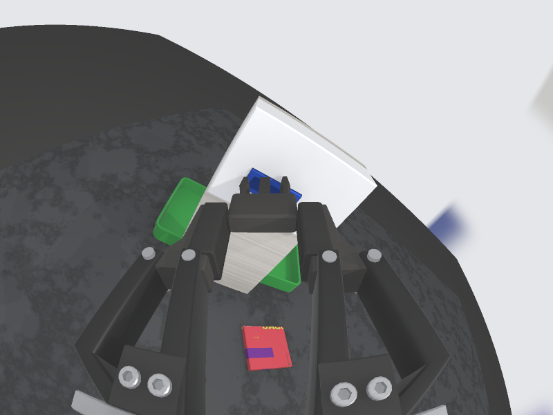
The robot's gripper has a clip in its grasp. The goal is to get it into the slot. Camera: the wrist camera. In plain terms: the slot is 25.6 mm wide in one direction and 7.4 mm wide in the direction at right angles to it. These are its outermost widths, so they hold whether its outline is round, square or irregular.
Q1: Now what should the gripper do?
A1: Twist the clip 32.3 degrees clockwise, as seen from its rear end. Shift the clip 3.5 mm to the right and 6.1 mm further from the camera. Then guide it straight in.
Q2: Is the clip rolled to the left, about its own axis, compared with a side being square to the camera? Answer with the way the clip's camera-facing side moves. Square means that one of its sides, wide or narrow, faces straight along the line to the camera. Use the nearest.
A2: yes
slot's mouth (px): (271,192)
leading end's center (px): (265,182)
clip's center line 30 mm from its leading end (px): (262,219)
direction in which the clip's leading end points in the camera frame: [0.00, -0.59, 0.80]
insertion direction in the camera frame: [0.00, -0.59, 0.80]
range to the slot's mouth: 12.7 cm
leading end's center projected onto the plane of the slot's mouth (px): (265,181)
